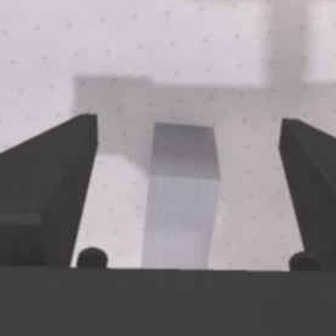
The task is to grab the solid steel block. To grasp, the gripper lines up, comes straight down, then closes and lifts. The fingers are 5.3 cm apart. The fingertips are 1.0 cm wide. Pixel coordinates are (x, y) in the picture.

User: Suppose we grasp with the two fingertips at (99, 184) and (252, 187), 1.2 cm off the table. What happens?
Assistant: It's held firmly, and lifts cleanly.
